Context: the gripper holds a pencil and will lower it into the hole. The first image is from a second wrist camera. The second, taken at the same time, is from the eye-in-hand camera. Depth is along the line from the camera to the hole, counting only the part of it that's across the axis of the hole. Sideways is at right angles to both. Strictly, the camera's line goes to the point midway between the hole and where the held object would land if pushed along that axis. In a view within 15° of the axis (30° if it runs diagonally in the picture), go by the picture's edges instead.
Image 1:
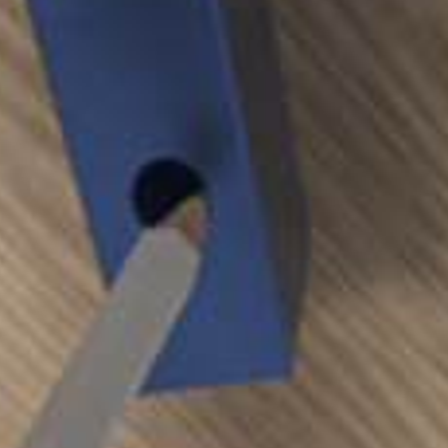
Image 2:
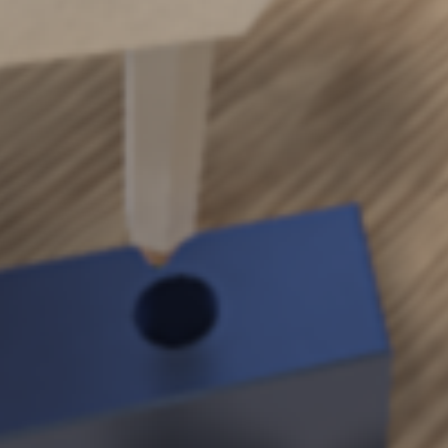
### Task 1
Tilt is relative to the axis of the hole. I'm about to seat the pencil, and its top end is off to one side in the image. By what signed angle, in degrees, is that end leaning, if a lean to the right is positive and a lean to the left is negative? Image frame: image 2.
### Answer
4°

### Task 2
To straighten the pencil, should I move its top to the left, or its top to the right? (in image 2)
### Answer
Top to the left
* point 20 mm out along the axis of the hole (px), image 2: (162, 231)

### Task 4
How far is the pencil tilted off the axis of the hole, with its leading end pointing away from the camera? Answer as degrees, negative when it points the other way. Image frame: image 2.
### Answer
10

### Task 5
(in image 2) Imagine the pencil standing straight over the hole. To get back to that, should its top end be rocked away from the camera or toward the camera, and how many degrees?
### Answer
Away from the camera, 10 degrees.
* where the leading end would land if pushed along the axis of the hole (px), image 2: (159, 276)

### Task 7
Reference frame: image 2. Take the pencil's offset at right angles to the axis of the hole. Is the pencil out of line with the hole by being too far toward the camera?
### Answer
No

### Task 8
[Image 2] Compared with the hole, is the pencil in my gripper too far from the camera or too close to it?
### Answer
It's too far from the camera.

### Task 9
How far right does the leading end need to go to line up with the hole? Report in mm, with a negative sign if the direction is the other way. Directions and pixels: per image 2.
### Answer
1
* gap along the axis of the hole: 2 mm
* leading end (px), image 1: (205, 191)
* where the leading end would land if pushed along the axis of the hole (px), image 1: (208, 184)
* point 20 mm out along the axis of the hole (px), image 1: (147, 269)
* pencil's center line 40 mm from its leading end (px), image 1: (103, 377)
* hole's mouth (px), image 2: (176, 311)
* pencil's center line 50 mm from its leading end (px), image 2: (166, 100)
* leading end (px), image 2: (157, 266)
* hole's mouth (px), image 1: (170, 201)

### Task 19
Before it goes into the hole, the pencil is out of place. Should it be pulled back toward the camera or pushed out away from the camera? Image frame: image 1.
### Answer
Pushed out

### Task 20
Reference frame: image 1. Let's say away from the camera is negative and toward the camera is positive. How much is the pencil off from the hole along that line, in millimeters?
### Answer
+4 mm

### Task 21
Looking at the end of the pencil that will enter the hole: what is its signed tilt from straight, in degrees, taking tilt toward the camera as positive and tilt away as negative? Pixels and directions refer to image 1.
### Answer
9°
